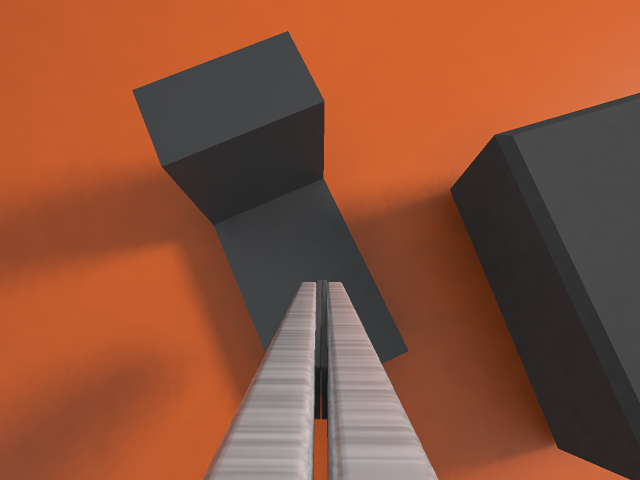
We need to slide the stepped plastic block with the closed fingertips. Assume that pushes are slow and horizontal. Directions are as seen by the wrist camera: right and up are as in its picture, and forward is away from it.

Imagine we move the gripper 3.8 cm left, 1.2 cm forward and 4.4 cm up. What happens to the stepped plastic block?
It slides, and turns clockwise by about 20° (seen from above).
